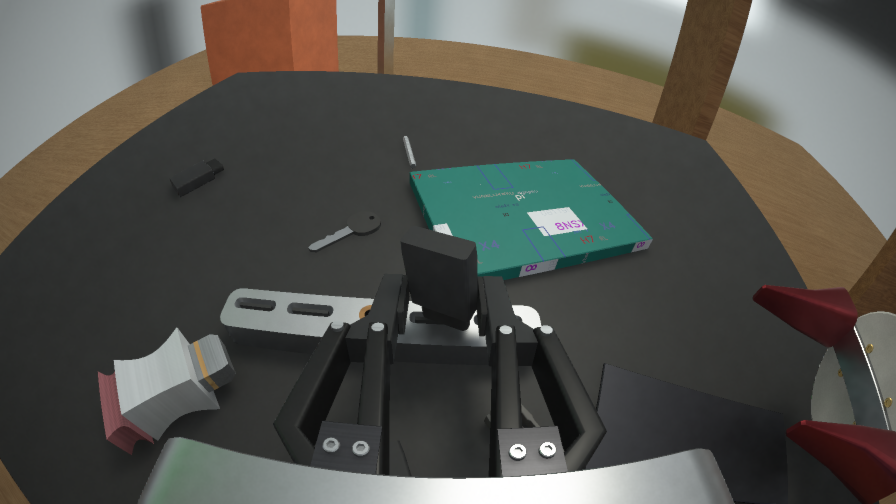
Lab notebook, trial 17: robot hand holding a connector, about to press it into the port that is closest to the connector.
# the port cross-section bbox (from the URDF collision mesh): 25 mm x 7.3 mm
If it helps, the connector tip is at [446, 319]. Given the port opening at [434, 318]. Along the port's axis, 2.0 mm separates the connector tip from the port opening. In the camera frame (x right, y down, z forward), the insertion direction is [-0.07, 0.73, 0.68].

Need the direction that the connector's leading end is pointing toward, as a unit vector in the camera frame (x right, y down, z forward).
[0.06, 0.73, 0.68]
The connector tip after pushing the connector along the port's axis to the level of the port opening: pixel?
[445, 321]
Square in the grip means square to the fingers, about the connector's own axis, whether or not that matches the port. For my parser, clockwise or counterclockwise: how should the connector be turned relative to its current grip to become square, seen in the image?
counterclockwise
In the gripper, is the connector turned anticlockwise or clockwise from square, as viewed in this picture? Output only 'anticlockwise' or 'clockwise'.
clockwise
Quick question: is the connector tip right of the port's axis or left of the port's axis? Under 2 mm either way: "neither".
right
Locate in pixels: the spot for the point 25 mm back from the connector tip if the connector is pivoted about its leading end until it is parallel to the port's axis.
[450, 285]
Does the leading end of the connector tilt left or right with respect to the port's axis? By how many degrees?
8 degrees right
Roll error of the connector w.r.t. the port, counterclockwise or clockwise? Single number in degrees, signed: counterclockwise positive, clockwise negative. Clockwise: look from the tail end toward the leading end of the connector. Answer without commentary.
-26
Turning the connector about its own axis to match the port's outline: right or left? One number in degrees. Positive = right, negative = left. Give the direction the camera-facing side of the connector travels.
26
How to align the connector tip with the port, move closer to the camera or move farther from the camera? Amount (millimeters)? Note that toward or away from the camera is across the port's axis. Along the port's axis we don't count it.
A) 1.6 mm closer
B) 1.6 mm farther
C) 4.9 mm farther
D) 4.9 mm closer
B
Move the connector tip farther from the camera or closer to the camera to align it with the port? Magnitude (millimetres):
1.6 mm farther
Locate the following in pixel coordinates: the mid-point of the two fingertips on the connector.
[442, 286]
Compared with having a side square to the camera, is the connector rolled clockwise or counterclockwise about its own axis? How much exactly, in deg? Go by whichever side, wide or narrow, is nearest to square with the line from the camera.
31 degrees clockwise
